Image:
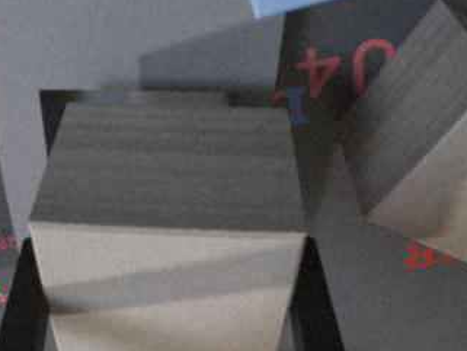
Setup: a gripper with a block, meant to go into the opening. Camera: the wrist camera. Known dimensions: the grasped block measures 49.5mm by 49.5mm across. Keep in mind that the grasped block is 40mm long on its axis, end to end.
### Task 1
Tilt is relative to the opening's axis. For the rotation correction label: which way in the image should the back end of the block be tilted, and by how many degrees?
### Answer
Right, 3.4°
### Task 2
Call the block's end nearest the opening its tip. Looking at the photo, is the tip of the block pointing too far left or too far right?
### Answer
It's pointing too far right.
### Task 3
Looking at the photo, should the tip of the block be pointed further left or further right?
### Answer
It should be pointed further left.
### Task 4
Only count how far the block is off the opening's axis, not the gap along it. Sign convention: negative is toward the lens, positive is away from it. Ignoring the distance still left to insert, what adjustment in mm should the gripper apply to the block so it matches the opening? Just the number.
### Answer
6
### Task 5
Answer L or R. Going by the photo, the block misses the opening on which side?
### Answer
R
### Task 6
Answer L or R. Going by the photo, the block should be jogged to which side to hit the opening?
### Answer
L
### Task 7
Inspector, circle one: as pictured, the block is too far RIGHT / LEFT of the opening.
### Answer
Right
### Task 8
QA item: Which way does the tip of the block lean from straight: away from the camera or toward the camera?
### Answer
The tip leans 1.6° away from the camera.
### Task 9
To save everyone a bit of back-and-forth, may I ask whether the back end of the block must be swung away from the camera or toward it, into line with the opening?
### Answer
Away
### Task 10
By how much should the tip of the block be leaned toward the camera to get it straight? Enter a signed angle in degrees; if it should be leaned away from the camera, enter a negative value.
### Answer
1.6°
